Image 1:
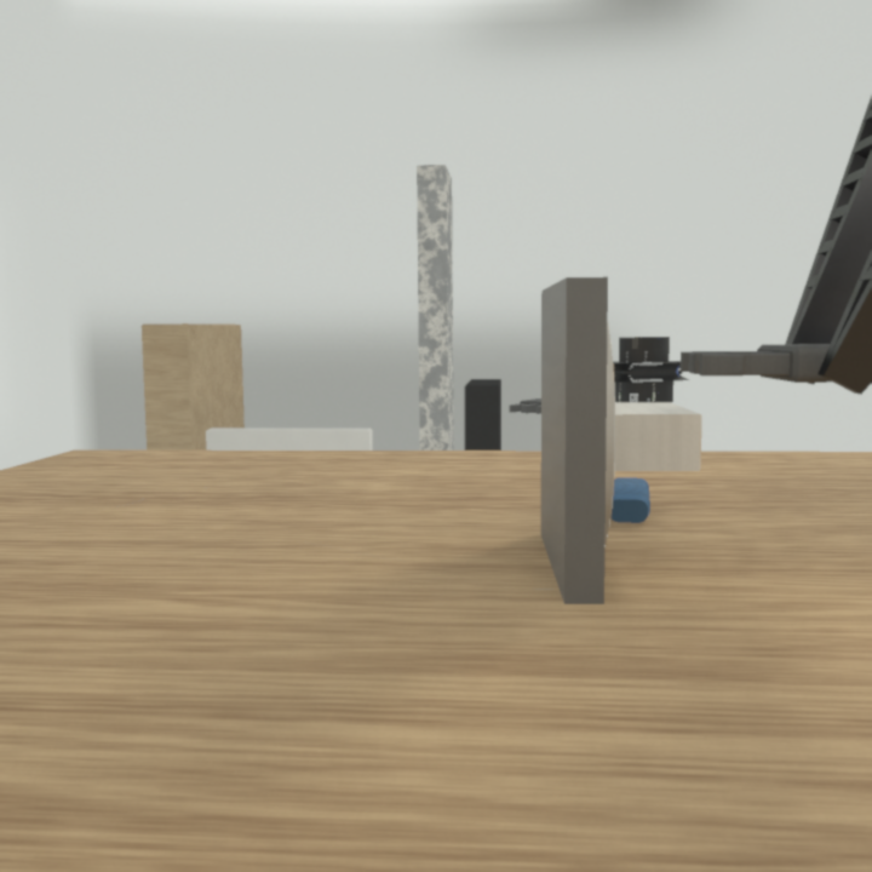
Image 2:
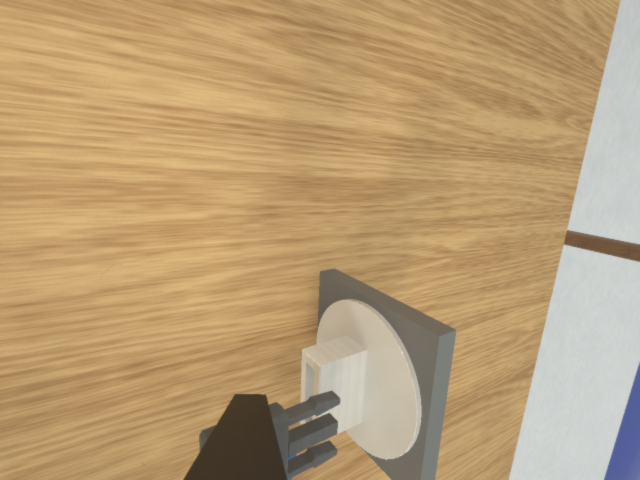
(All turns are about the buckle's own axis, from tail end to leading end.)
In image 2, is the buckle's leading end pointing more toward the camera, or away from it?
Away
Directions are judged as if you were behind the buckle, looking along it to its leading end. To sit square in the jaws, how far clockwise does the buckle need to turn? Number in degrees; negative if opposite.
0
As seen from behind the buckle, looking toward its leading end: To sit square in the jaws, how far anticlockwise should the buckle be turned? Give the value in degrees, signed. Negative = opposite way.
0
